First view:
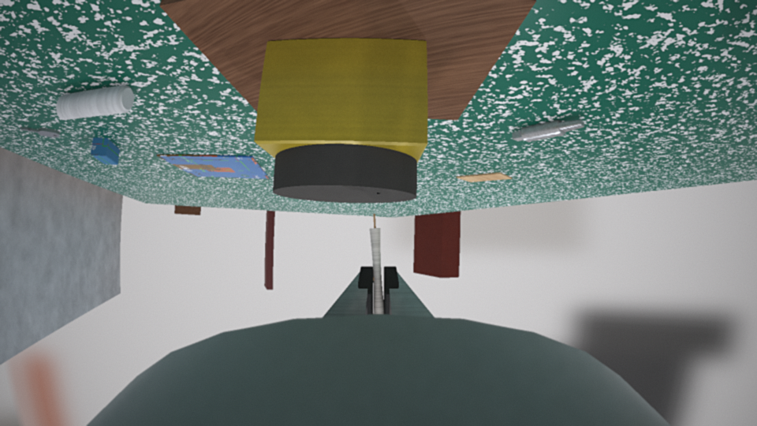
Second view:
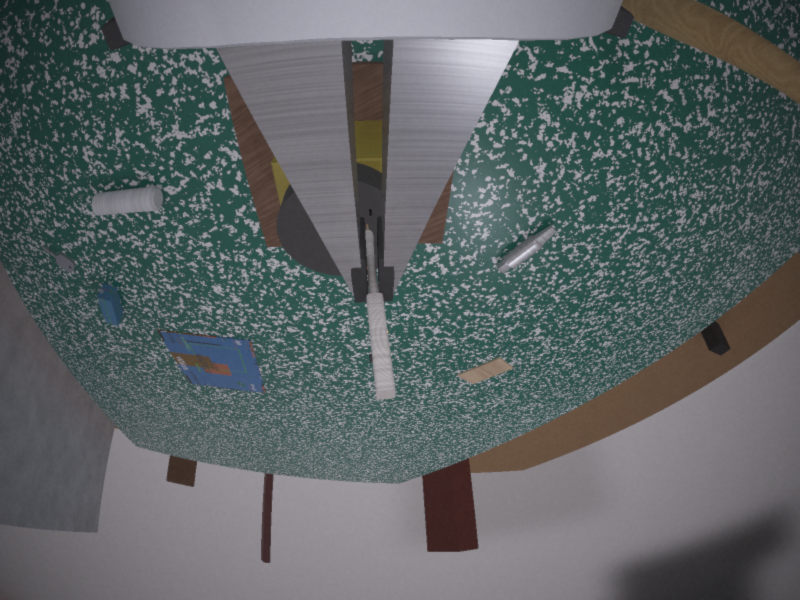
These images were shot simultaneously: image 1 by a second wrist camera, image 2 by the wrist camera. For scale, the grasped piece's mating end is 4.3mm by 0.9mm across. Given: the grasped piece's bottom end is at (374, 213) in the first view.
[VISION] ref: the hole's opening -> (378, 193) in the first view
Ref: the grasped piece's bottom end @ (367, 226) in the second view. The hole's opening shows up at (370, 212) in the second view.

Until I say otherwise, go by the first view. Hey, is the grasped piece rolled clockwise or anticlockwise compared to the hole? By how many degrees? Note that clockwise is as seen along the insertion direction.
Unclear from this view: somewhere between 11 deg clockwise and 24 deg anticlockwise. I'd look again from closer, or from another side.
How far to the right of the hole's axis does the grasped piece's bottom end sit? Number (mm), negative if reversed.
-1.6
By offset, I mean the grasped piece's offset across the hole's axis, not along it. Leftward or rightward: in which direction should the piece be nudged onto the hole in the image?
Rightward
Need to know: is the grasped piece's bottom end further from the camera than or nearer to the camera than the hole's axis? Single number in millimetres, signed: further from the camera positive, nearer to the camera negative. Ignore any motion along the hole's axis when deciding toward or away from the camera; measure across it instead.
1.5
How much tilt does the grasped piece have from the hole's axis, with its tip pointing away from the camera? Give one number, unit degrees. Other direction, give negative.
1
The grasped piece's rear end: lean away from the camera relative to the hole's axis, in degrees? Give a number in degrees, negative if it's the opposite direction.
-1
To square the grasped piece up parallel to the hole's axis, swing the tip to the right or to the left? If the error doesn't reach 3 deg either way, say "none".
right
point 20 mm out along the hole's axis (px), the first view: (377, 239)
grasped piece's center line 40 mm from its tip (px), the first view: (378, 305)
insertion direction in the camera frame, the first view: [0.03, -1.00, 0.07]
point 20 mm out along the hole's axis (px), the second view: (370, 239)
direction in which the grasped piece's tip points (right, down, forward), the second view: [-0.13, -0.78, 0.61]
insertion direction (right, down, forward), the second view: [-0.05, -0.79, 0.60]
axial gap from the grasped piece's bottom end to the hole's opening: 8.9 mm
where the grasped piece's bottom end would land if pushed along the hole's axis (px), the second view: (367, 214)
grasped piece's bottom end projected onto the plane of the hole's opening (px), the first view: (374, 193)
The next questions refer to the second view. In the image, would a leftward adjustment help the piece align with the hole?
No
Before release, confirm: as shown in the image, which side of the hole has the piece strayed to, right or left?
Left
